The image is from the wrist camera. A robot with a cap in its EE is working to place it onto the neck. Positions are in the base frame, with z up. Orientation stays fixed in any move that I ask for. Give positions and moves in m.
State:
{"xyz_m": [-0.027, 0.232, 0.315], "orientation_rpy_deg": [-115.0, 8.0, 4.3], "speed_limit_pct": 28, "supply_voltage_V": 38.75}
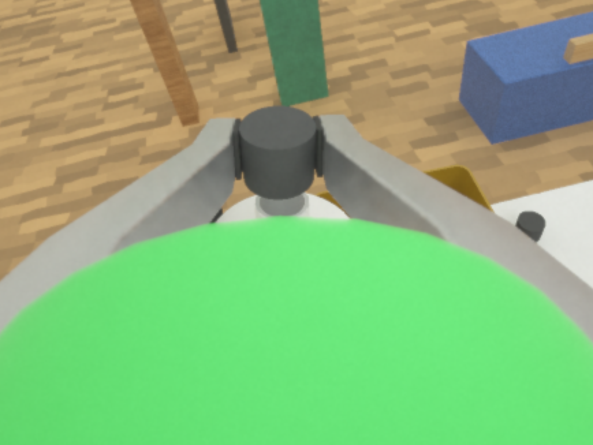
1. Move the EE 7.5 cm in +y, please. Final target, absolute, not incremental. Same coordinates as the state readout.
[-0.027, 0.307, 0.315]
